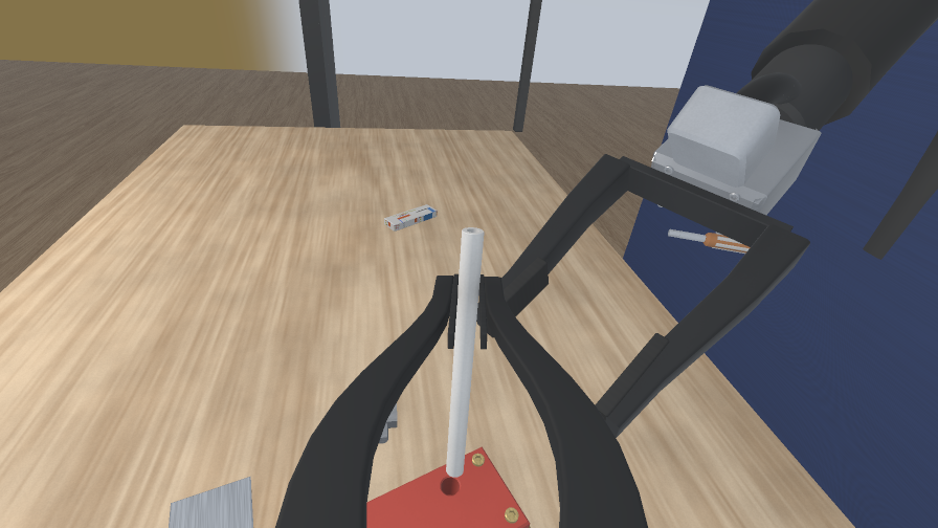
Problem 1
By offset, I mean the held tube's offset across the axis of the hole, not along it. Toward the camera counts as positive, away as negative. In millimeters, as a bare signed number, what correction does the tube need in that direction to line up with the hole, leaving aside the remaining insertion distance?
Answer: 0.9

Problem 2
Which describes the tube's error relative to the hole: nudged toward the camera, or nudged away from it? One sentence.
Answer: It's nudged away from the camera.

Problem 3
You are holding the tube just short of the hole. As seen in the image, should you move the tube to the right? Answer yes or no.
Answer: No

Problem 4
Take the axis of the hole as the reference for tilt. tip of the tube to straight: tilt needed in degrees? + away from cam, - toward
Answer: +12.1°

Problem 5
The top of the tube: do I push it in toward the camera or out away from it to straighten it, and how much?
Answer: In toward the camera, 12.1 degrees

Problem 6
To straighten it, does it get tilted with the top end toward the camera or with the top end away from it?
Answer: Top toward
